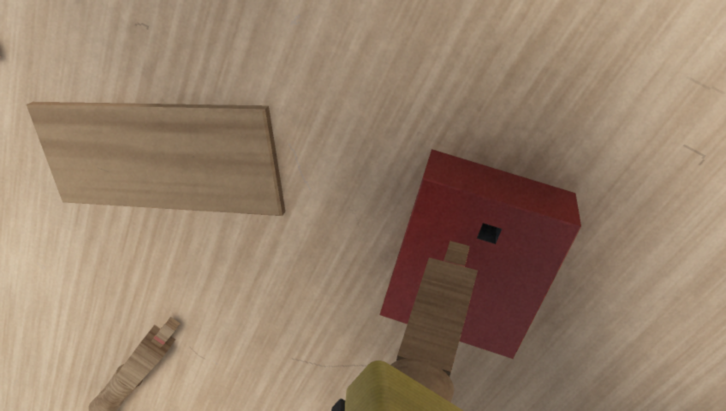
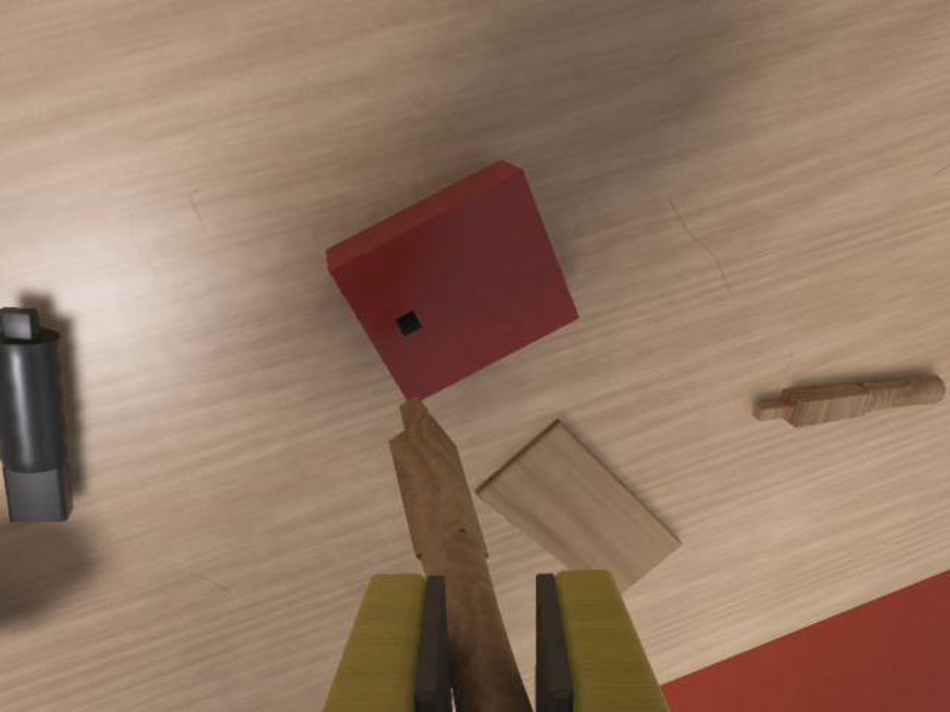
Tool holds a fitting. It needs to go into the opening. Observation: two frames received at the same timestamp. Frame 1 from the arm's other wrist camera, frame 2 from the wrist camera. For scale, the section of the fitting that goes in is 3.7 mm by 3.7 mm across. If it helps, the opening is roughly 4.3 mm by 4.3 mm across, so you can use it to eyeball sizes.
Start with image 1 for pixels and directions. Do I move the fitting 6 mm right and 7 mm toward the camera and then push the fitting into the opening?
No. That move goes the wrong way. Tilt the fitting's back end 4 degrees right and 3 degrees away from the camera, pivoting on its tip. Turn it 6 degrees clockwise, as seen from its back end. Move the fitting 6 mm right and 7 mm away from the camera. Then slide it straight in.
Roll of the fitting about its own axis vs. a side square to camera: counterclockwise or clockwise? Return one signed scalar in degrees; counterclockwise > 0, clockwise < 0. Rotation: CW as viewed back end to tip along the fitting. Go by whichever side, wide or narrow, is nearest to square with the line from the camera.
3
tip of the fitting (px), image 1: (458, 251)
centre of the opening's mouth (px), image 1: (489, 233)
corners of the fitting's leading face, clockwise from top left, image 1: (450, 240), (469, 245), (465, 262), (446, 256)
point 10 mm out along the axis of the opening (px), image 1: (487, 260)
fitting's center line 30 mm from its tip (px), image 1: (426, 357)
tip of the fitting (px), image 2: (413, 406)
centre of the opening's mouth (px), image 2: (408, 323)
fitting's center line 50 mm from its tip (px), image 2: (480, 659)
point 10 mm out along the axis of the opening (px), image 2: (416, 343)
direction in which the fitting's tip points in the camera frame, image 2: [-0.24, -0.50, 0.84]
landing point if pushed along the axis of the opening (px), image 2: (400, 363)
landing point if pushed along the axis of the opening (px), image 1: (465, 203)
